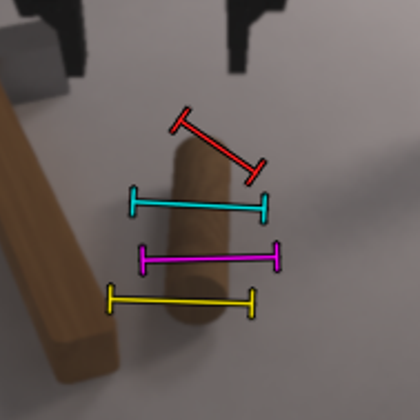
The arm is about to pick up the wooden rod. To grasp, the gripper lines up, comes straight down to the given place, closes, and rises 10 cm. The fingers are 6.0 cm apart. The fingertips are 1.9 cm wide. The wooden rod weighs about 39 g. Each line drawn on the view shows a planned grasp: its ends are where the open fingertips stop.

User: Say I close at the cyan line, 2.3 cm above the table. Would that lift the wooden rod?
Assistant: No
